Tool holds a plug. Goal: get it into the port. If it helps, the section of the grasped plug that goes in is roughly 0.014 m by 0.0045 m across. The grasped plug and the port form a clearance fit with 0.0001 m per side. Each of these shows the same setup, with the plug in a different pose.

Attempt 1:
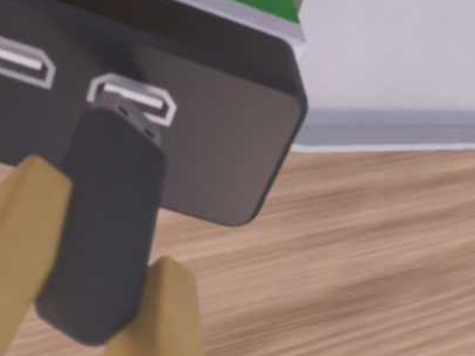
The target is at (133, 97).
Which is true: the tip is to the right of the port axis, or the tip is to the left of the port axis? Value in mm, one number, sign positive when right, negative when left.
0.0

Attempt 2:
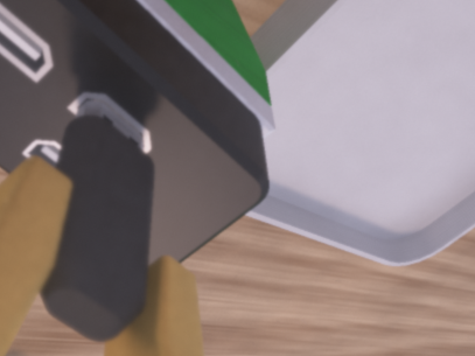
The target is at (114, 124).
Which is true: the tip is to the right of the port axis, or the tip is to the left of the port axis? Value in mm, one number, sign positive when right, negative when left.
0.0

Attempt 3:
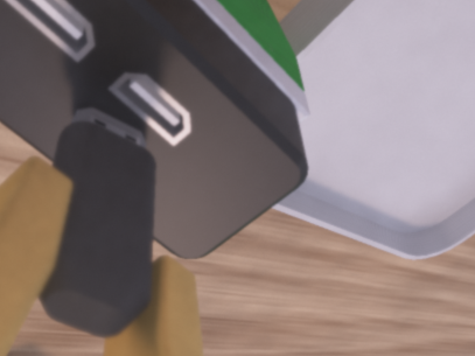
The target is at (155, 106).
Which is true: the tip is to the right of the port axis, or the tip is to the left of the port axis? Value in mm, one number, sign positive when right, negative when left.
-7.3

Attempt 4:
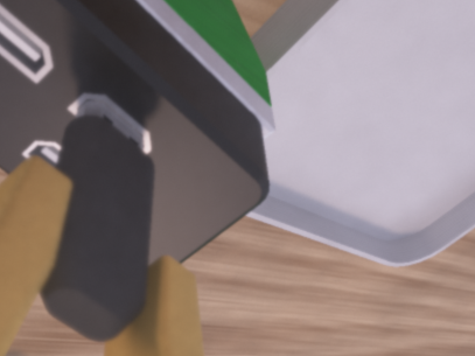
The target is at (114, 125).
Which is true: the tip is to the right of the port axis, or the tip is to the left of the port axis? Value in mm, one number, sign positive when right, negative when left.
0.0

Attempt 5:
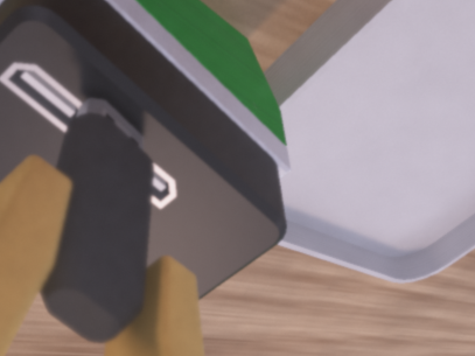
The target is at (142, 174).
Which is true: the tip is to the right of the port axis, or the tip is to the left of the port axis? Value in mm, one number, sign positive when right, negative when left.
-6.3

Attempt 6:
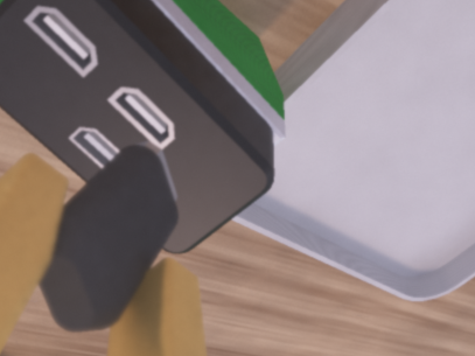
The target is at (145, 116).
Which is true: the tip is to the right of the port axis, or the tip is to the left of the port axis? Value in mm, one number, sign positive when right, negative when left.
6.1

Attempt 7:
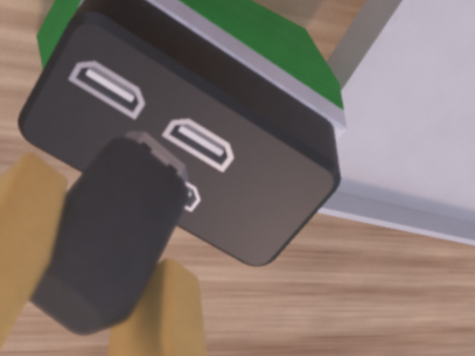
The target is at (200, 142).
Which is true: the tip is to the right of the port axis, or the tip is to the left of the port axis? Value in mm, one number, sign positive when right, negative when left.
-7.9
